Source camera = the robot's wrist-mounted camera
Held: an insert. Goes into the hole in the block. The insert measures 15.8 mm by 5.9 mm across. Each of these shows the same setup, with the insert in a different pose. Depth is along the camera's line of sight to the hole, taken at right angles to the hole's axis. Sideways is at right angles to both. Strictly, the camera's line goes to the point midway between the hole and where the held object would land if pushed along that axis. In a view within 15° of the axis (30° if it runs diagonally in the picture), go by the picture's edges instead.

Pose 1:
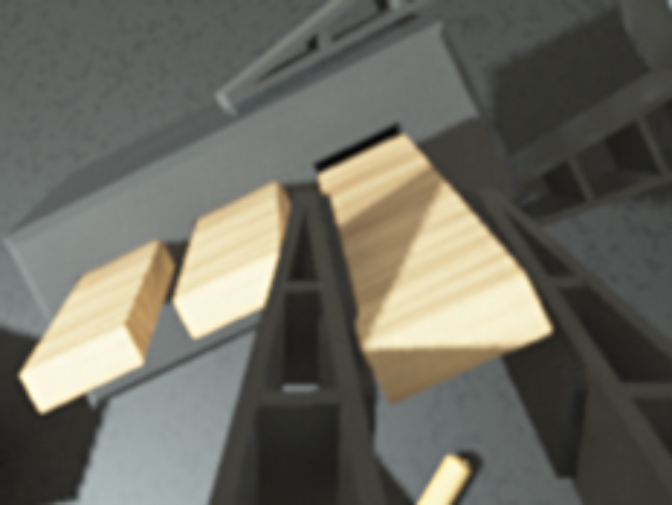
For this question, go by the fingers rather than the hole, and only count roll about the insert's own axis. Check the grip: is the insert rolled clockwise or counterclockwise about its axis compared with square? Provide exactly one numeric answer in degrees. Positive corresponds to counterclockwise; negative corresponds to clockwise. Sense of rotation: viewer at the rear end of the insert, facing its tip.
26
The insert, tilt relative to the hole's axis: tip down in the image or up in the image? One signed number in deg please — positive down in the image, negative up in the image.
0
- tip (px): (369, 171)
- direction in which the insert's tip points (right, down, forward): [0.02, -0.09, 1.00]

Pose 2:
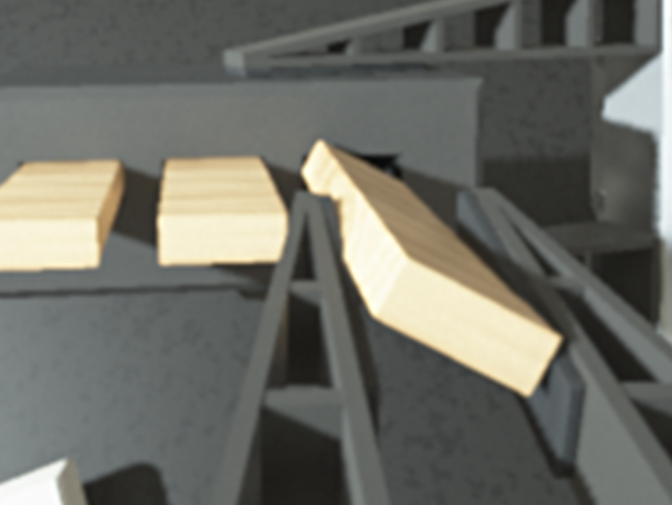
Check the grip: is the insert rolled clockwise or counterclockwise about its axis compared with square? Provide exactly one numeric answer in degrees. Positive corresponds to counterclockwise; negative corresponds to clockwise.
-28
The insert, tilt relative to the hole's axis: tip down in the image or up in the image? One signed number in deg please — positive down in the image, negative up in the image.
0
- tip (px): (352, 177)
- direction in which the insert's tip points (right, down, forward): [-0.03, -0.06, 1.00]

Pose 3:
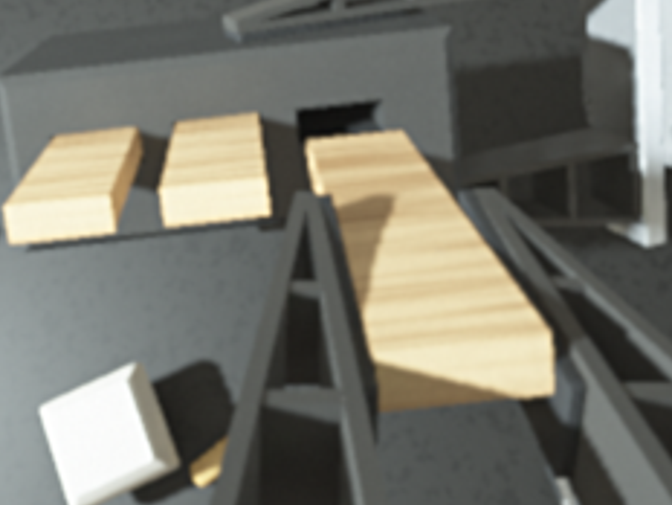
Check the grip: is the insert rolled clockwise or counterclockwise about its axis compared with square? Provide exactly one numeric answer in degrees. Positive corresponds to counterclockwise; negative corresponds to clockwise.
6
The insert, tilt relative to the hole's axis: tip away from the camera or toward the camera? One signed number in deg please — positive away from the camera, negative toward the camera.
0
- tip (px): (356, 153)
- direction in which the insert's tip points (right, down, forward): [-0.02, -0.18, 0.98]

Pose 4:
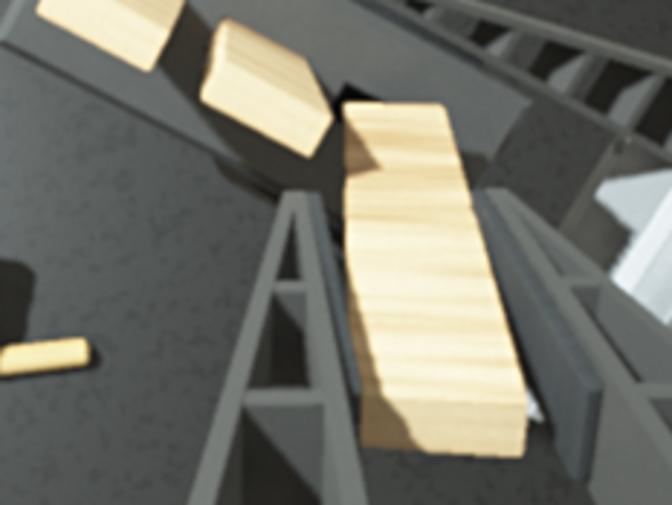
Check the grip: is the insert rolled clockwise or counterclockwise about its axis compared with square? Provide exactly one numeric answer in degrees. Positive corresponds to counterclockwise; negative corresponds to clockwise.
1
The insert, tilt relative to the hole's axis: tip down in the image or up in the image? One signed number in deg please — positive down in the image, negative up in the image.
-9
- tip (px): (393, 121)
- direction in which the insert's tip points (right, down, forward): [0.09, -0.33, 0.94]

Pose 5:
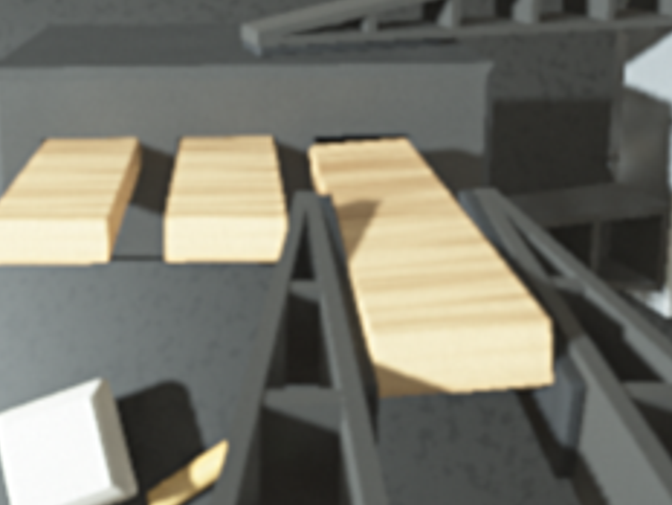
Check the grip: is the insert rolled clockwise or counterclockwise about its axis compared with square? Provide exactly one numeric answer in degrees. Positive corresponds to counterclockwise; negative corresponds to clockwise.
4
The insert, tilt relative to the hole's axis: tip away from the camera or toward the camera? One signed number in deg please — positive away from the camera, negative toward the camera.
2
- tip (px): (359, 160)
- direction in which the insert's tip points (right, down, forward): [-0.01, -0.14, 0.99]

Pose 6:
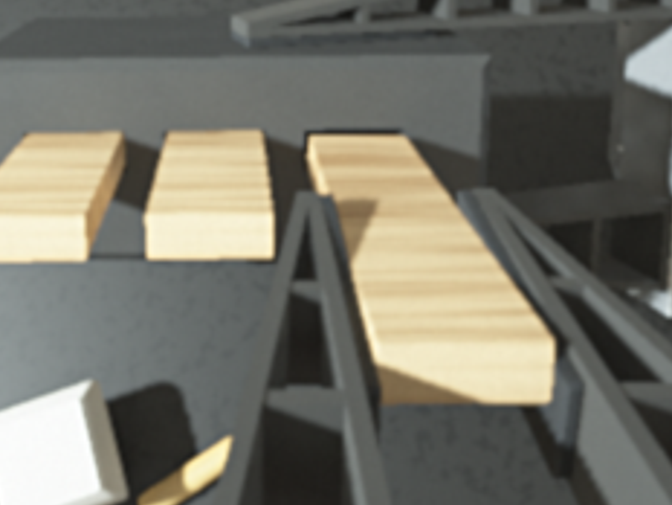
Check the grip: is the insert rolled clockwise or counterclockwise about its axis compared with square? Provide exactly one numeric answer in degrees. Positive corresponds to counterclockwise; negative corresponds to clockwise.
0
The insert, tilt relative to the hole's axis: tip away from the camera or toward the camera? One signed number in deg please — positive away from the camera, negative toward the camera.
0
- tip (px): (356, 153)
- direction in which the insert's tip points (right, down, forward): [-0.02, -0.18, 0.98]

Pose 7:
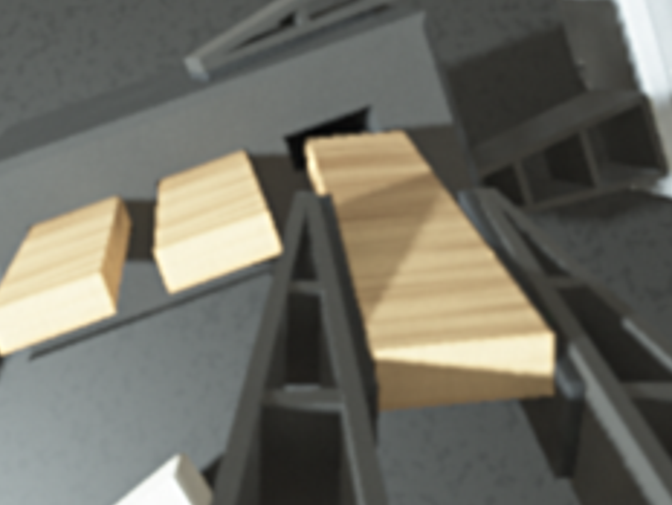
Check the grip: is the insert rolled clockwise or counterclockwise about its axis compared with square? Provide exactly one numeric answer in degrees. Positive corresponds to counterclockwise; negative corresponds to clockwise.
5
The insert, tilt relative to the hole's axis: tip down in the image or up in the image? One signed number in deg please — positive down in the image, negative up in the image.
-5
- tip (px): (356, 153)
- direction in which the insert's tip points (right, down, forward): [-0.02, -0.18, 0.98]

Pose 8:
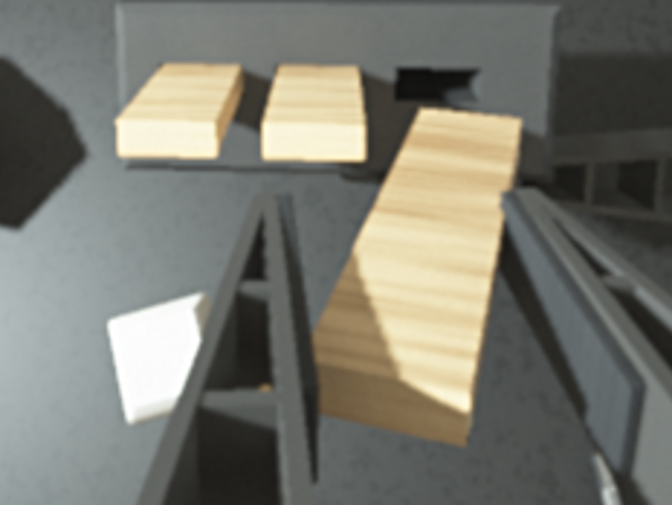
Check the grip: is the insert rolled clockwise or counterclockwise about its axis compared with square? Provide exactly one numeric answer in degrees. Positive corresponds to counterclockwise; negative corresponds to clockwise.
1
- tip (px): (469, 131)
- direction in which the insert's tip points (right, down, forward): [0.34, -0.29, 0.89]
